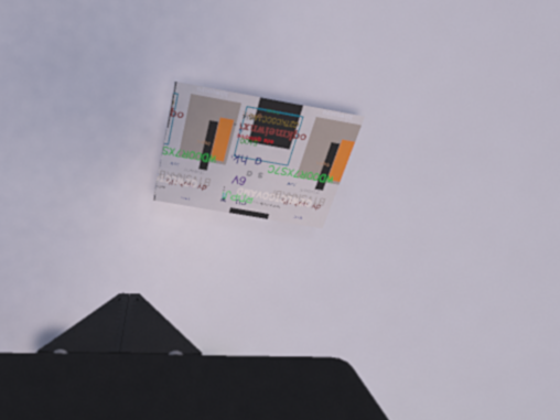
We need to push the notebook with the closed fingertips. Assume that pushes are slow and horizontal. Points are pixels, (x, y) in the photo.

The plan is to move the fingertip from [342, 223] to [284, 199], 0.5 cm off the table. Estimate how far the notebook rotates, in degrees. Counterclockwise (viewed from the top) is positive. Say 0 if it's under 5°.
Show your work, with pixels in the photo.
In the photo, it goes mostly left.
The center of mass is at [252, 158].
The push's line passes below the center of mass.
Pushing left, below the center of mass, turns it clockwise.
Answer: -7
